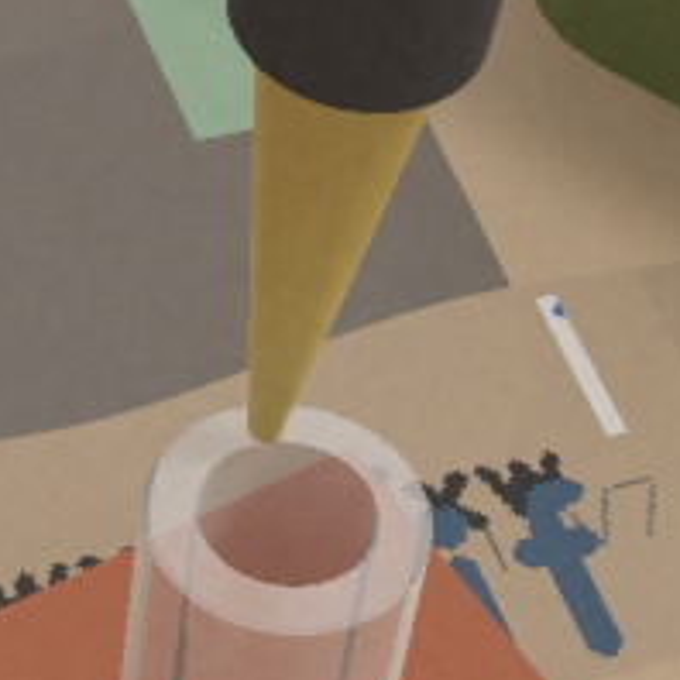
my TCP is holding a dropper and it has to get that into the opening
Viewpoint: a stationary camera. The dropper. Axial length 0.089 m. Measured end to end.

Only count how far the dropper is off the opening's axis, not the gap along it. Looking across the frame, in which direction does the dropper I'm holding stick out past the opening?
To the left.
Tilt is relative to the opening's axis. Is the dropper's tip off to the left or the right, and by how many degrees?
The left, 2°
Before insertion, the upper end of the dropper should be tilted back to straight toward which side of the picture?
Left
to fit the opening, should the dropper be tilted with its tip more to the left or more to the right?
right
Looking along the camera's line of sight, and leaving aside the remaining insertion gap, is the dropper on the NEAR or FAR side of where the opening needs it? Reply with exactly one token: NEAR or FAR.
FAR
